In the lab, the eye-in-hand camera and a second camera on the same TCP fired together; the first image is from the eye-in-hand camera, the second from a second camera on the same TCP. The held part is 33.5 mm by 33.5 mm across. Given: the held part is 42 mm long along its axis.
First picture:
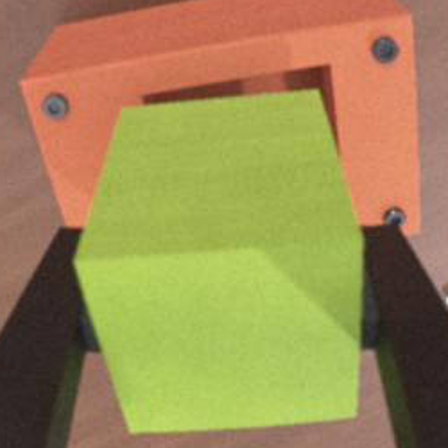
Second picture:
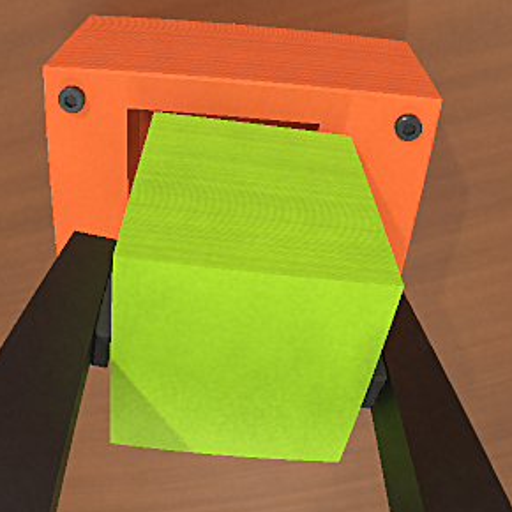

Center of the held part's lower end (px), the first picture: [229, 182]
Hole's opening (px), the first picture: [250, 162]
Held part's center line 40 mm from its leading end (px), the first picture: [230, 342]
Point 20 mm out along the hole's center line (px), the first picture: [259, 222]
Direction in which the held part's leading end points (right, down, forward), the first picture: [-0.01, -0.47, 0.88]
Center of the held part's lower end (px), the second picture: [240, 208]
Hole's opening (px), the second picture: [217, 198]
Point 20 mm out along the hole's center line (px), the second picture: [208, 263]
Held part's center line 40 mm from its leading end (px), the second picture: [241, 368]
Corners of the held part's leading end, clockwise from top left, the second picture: [154, 111], [350, 136], [313, 291], [141, 272]
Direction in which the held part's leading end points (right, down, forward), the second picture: [-0.01, -0.47, 0.88]
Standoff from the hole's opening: 4.4 mm
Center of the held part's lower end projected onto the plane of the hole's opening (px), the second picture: [241, 196]
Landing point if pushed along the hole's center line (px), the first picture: [228, 170]
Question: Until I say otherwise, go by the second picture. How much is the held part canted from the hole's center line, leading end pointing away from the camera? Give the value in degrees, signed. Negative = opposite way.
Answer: 1
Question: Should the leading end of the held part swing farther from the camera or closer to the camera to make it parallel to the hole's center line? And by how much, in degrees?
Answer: Closer, 1°
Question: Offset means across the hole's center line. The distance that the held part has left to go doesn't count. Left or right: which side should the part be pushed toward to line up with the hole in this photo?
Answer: left
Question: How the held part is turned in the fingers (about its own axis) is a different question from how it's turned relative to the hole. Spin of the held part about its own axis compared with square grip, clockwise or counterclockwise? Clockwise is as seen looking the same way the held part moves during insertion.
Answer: Counterclockwise
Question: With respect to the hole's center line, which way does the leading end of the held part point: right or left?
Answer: Left
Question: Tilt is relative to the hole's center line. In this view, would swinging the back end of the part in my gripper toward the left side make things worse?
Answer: No
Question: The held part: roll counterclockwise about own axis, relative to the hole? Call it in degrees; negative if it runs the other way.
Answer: -4
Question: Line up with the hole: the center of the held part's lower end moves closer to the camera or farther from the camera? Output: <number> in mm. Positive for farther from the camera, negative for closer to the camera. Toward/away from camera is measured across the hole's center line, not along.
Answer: 1.1
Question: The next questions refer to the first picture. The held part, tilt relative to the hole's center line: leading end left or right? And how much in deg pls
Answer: Right, 2°
